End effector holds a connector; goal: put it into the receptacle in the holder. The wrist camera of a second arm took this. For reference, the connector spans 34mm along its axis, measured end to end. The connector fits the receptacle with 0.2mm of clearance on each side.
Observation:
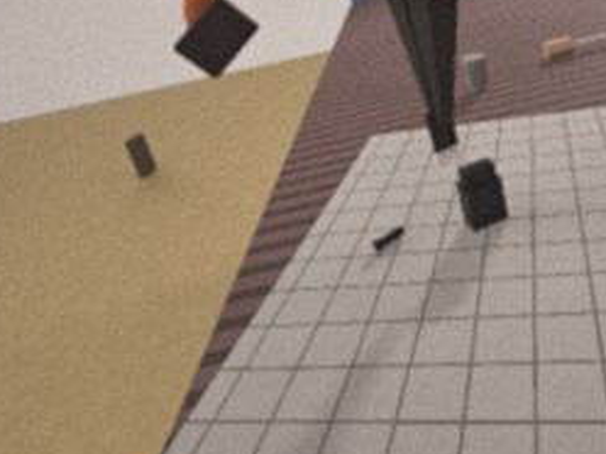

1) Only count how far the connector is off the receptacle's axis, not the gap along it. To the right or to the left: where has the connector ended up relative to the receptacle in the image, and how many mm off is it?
To the left, 14.0 mm
